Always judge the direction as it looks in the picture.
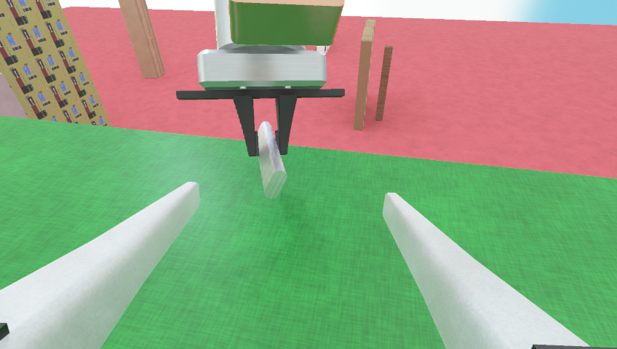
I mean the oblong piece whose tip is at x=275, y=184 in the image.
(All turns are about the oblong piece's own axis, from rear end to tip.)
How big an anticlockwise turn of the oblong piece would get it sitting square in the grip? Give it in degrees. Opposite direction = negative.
25

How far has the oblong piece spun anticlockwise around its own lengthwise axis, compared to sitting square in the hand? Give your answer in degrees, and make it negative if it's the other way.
-25
